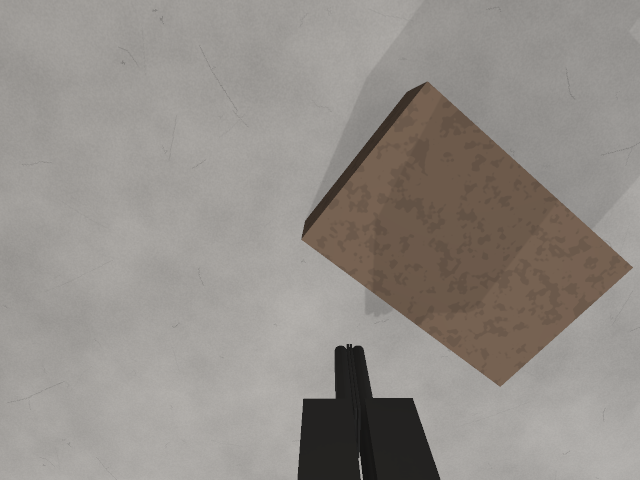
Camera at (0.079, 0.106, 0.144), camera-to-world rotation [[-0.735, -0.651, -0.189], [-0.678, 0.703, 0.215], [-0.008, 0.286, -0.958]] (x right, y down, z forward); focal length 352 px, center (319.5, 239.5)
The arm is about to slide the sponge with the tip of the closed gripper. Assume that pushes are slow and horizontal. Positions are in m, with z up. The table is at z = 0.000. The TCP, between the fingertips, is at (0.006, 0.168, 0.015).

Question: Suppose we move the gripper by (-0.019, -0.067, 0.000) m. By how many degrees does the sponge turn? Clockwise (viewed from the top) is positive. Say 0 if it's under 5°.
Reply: -34

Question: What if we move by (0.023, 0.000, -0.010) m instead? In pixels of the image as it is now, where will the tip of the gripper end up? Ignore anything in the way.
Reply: (310, 320)

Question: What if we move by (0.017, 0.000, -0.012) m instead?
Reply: (320, 326)

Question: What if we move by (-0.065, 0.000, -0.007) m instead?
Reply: (445, 434)
